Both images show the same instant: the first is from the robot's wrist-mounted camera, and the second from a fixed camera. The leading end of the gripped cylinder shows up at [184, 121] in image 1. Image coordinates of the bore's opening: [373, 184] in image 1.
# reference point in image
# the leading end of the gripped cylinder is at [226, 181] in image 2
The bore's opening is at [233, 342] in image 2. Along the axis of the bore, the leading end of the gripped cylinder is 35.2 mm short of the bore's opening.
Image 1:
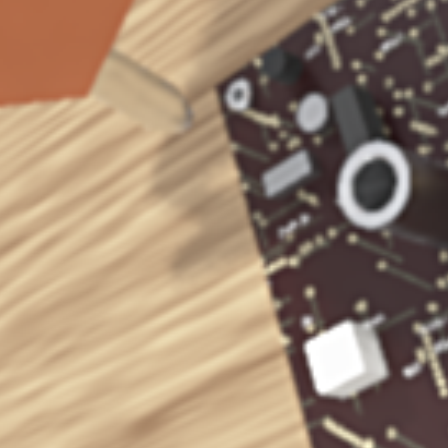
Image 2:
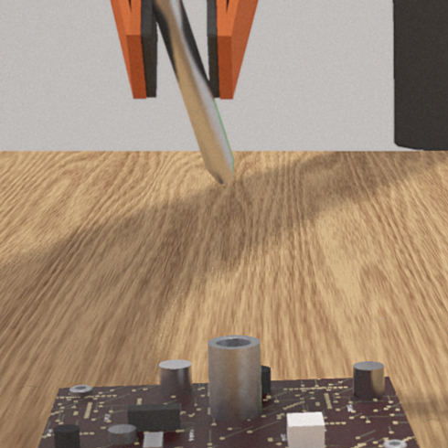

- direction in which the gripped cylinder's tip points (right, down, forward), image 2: [0.26, 0.91, 0.31]
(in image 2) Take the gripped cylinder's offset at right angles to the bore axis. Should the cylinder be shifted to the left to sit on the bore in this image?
No
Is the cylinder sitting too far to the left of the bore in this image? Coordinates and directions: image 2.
Yes
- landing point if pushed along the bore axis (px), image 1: [372, 180]
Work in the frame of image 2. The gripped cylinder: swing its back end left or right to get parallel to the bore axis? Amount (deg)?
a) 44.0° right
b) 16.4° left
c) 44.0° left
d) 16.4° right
d
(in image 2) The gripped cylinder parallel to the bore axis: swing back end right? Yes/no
yes
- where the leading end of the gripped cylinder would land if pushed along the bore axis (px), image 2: [231, 342]
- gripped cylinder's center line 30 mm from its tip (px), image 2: [179, 41]
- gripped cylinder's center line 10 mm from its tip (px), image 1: [121, 82]
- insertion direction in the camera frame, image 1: [0.78, 0.27, 0.57]
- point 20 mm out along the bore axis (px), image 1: [271, 152]
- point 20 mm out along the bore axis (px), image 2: [231, 252]
